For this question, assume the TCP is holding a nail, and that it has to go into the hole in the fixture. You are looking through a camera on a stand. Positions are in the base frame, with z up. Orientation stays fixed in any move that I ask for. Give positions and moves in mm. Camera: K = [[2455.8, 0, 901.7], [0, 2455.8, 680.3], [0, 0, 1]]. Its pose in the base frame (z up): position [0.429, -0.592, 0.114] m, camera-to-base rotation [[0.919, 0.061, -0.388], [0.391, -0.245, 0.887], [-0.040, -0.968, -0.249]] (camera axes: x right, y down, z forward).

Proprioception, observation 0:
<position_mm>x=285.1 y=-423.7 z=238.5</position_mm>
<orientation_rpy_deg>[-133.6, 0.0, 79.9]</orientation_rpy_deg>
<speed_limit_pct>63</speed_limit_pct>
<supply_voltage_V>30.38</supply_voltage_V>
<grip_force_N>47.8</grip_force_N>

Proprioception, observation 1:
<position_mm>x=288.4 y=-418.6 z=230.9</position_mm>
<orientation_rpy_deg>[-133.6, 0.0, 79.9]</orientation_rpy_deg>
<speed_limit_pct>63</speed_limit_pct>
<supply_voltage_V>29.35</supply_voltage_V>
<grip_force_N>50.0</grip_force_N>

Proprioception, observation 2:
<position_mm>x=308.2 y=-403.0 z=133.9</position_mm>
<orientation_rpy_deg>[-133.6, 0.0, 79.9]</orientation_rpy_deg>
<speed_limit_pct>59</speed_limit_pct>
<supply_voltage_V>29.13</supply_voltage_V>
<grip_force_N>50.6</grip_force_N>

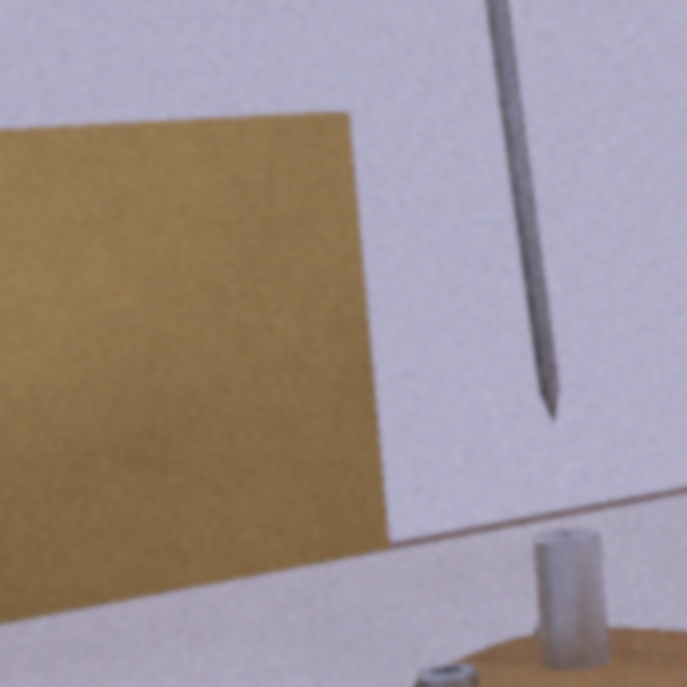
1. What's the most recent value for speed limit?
59%
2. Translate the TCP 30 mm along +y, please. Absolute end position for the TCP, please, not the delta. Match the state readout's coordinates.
x=308.2 y=-373.0 z=133.9
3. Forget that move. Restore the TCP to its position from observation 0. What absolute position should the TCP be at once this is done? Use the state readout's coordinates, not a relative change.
x=285.1 y=-423.7 z=238.5
